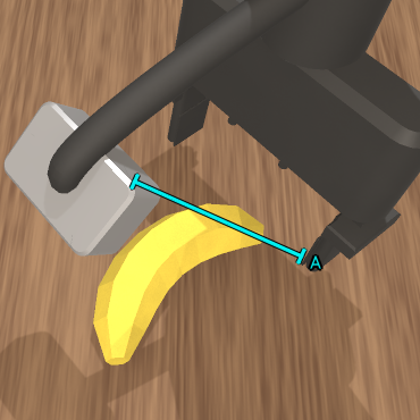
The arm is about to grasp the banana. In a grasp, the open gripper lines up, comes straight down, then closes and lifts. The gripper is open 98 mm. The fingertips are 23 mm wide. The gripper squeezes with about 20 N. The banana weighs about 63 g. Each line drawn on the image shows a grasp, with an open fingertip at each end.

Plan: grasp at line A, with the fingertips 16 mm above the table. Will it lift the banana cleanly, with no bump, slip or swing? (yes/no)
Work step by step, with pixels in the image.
Open fingertips: [134, 181] and [301, 256]
Way in: clear.
The fingers overlap it by 12 mm from their tips.
They meet a corner or a slope.
That's too steep for friction to hold.
Answer: no
